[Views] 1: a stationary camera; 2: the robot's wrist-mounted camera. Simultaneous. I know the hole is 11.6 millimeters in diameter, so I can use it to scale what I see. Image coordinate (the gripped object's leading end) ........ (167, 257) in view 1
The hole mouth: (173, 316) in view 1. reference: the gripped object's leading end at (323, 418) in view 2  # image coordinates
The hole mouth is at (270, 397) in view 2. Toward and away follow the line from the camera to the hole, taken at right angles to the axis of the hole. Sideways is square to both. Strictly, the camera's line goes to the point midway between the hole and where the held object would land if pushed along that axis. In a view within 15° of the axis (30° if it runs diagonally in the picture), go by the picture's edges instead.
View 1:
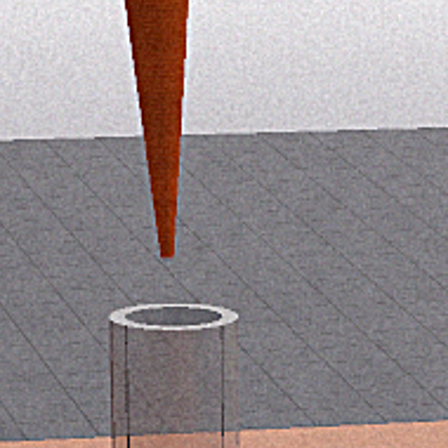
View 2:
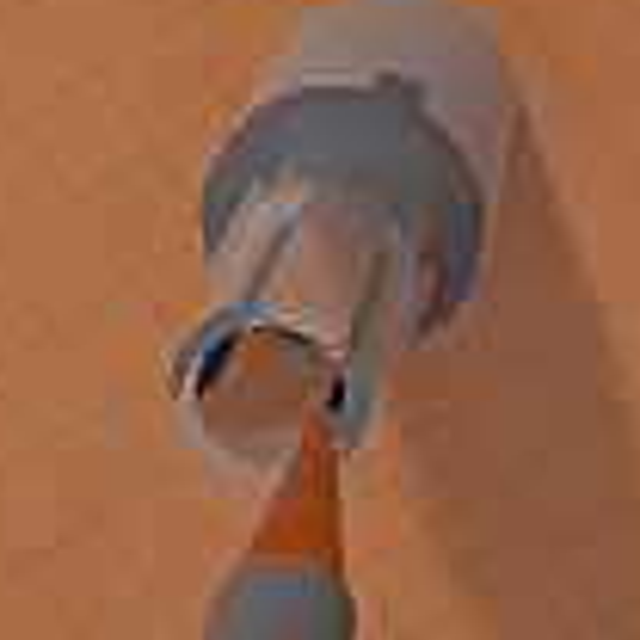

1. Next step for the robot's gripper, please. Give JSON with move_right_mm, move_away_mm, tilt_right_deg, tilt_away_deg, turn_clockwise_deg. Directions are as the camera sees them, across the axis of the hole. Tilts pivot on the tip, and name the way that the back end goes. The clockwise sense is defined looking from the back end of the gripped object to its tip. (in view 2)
{"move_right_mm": -4.3, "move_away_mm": 3.4, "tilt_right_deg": -3, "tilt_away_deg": 1, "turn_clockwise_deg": 0}
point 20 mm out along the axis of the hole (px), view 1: (171, 151)
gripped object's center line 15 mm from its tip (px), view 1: (162, 132)
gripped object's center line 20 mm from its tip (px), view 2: (300, 532)
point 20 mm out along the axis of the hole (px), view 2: (225, 501)
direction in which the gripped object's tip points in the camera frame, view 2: [-0.07, -0.32, 0.94]
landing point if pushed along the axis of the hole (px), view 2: (337, 379)
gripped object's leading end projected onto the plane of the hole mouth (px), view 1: (168, 325)
